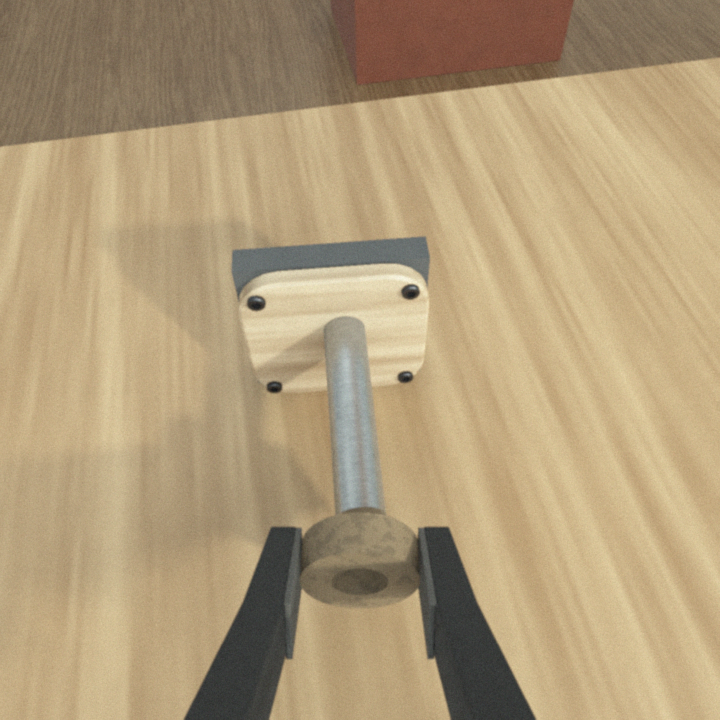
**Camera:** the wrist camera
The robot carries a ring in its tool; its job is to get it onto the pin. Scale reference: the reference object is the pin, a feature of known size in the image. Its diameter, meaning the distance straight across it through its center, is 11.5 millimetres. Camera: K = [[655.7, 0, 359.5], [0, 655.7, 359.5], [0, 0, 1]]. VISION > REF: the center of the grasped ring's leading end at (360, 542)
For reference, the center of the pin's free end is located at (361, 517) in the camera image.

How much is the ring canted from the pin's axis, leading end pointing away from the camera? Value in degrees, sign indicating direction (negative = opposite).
8

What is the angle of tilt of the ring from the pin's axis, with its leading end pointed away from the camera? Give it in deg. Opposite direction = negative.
8

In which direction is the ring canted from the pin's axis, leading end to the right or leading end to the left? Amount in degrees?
4 deg right

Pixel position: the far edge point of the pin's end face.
(361, 528)

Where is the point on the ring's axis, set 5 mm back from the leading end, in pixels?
(360, 563)

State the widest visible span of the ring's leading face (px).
115

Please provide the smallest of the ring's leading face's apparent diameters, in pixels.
58

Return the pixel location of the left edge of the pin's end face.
(335, 520)

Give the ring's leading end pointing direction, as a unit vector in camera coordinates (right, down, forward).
[0.00, -0.71, 0.71]

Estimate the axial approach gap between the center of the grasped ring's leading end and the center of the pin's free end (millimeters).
5.7

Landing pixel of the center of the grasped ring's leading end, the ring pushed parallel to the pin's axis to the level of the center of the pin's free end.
(357, 518)
